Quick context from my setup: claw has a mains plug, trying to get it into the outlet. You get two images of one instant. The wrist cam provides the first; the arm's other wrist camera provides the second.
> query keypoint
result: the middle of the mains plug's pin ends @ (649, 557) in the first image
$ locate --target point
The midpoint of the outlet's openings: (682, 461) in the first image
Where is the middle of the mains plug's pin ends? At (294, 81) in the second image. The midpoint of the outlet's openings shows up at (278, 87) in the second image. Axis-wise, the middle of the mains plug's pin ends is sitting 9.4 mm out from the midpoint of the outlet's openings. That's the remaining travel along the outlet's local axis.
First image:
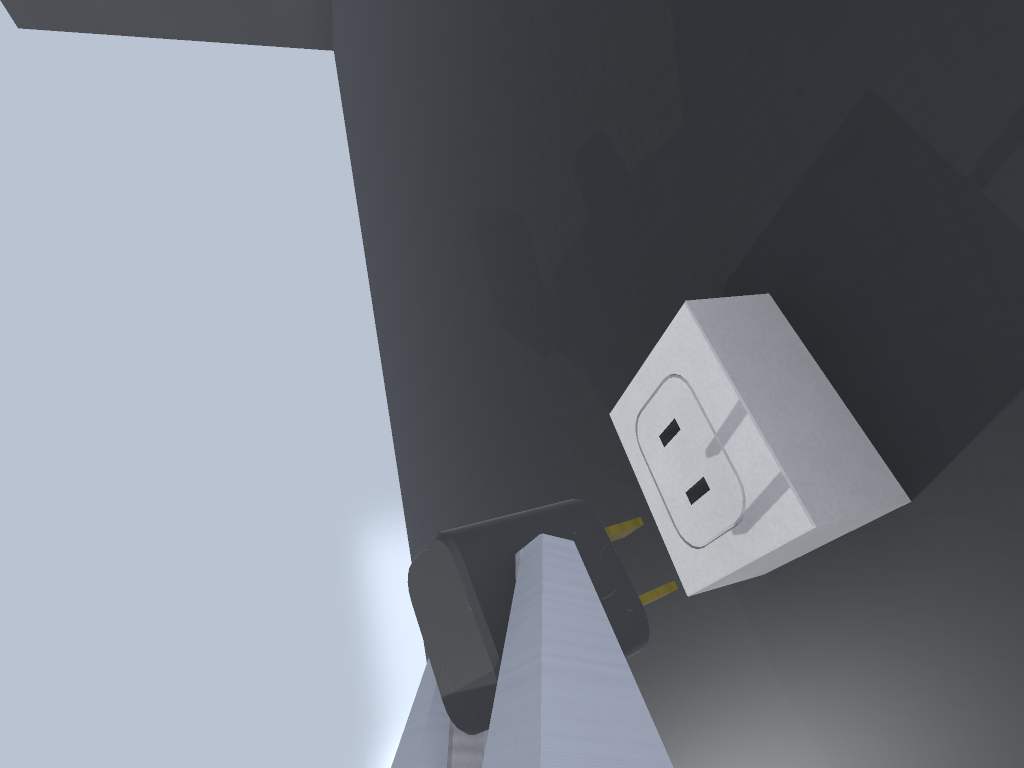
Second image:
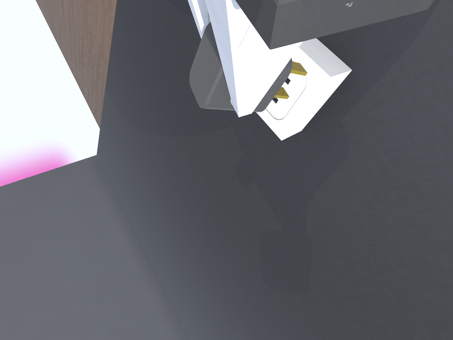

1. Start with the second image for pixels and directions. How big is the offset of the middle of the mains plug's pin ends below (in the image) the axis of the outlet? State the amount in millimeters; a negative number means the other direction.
-0.5

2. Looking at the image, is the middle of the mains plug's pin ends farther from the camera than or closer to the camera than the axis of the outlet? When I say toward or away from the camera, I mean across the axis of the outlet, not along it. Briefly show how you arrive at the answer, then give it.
The second image: leading end at (294, 81), outlet at (278, 87)
The first image: leading end at (649, 557), outlet at (682, 461)
Let g be the gap along the axis, d the offset away from the second image's camera, and s the offset downward in the second image
s ≈ -0.5 mm
In the second image it looks -7.1 mm out along the axis: 0.64 g + 0.77 d = -7.1
In the first image it looks 10.3 mm out along the axis: 0.83 g - 0.17 d + 0.54 s = 10.3
Solving: g = 9.3 mm, d = -16.9 mm
Final answer: Closer

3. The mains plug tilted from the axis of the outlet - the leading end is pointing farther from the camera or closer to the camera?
Closer
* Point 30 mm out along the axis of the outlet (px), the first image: (541, 489)
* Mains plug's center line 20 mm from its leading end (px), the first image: (572, 586)
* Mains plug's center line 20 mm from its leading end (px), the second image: (259, 75)
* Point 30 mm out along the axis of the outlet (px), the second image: (236, 100)
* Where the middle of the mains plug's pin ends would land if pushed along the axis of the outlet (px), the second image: (306, 78)
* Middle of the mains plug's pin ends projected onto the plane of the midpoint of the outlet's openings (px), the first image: (690, 546)

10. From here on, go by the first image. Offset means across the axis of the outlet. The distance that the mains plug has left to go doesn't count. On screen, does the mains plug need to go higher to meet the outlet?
Yes

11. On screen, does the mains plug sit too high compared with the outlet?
No
